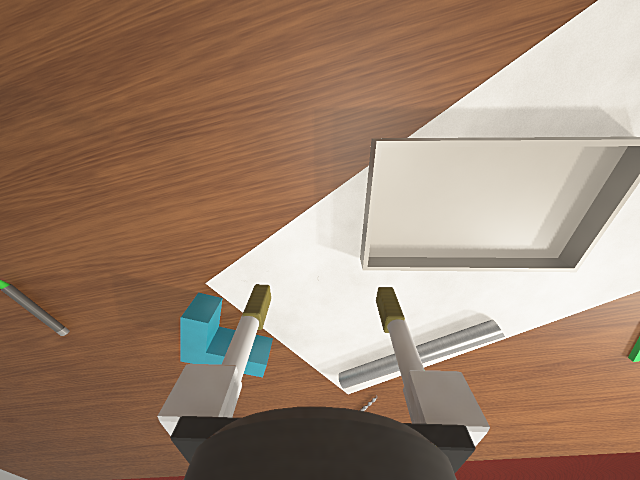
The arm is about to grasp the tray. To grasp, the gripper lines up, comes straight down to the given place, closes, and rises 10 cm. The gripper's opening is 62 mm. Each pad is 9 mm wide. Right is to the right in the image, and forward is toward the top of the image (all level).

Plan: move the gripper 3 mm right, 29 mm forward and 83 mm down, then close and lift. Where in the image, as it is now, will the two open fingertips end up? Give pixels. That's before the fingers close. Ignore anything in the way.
(292, 197) and (365, 198)

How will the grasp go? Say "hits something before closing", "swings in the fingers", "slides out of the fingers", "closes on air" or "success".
hits something before closing

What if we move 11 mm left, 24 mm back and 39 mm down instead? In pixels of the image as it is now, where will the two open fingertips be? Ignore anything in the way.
(271, 279) and (349, 281)

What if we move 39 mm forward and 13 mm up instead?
(255, 245) and (393, 248)
